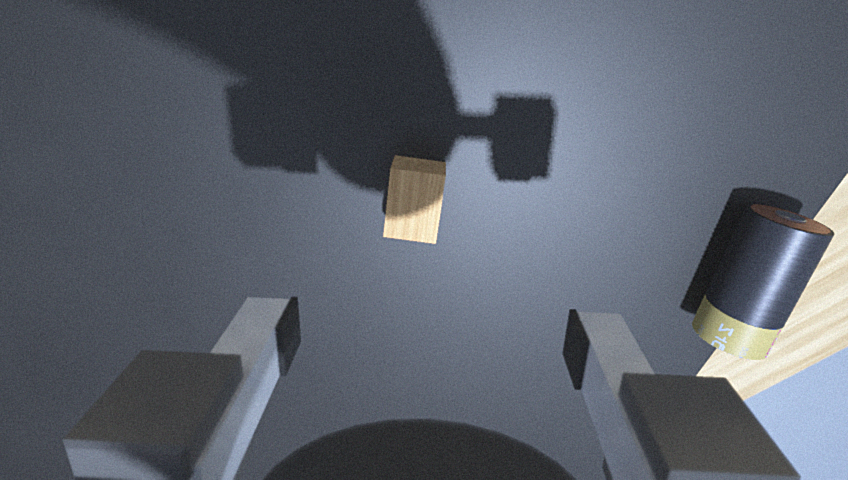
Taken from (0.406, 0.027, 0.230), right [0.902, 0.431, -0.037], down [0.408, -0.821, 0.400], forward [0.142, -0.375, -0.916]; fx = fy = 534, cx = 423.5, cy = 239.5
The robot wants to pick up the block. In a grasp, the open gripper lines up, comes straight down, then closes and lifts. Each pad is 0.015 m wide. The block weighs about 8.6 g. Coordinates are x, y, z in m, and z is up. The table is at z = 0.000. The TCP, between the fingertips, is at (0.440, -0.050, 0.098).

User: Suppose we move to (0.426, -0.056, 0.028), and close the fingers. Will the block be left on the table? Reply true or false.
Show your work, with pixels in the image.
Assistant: Open fingertips: (306, 223) and (493, 231)
Their height above the table: 0.028 m
Way in: clear.
Between the pads: nothing. They close 0.007 m short of it.
Answer: true

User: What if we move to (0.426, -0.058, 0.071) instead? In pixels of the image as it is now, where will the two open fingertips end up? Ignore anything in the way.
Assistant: (273, 277) and (500, 287)

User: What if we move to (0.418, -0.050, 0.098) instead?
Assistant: (228, 287) and (497, 299)

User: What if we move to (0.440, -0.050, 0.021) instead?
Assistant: (345, 221) and (527, 229)

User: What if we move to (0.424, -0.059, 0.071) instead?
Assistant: (268, 276) and (494, 286)
